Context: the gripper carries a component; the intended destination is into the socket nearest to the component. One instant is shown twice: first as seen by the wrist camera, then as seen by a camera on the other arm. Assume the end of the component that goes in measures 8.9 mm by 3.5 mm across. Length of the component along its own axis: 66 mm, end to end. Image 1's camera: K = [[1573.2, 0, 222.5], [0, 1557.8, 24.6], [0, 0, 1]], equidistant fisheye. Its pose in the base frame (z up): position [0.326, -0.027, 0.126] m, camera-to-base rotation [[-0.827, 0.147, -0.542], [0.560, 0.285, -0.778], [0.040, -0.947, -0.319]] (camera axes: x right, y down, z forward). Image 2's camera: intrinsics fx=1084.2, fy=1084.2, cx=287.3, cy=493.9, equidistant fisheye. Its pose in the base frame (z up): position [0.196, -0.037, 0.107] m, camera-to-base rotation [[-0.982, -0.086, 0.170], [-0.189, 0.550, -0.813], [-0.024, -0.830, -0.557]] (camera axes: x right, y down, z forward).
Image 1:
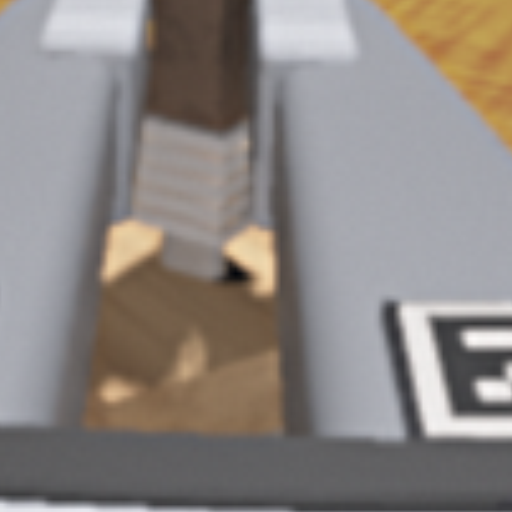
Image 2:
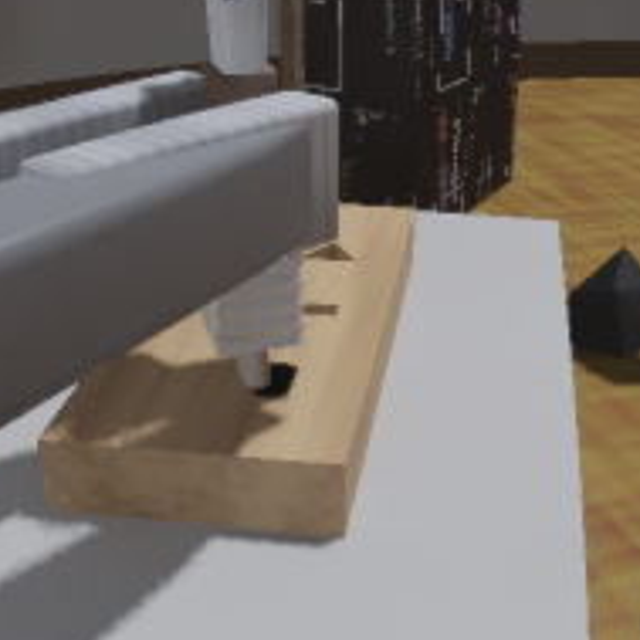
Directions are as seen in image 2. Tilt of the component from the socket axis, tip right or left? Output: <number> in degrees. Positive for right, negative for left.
0.3
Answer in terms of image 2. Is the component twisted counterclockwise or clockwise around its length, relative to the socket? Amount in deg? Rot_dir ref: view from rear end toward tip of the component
24.6° counterclockwise
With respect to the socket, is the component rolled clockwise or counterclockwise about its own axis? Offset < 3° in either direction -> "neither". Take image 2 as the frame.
Counterclockwise
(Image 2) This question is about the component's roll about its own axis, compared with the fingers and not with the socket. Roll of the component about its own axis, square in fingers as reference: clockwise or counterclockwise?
Clockwise
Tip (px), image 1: (192, 267)
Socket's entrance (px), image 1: (217, 264)
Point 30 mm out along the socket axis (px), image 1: (227, 41)
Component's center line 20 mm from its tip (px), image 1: (197, 121)
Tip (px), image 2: (253, 374)
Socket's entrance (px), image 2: (275, 379)
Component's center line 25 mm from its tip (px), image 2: (245, 210)
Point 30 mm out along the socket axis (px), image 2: (268, 178)
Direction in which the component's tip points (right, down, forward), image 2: [0.03, 0.83, 0.56]
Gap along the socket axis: 0.02 cm
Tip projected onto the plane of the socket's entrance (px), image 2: (253, 375)
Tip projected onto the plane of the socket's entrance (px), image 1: (192, 268)
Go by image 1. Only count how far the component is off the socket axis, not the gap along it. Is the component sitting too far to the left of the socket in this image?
Yes
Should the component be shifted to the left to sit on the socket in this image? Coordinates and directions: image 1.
No
